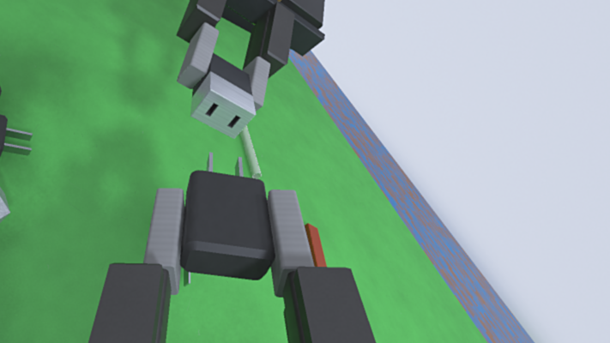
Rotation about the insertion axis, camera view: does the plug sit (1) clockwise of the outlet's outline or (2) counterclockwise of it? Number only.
2
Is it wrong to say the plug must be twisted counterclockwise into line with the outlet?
Yes
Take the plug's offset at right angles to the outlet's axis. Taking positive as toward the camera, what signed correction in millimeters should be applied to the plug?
+7 mm
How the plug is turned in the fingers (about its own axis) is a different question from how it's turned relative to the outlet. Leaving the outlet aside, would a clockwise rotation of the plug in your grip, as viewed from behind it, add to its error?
Yes
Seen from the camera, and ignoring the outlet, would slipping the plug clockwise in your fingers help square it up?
No
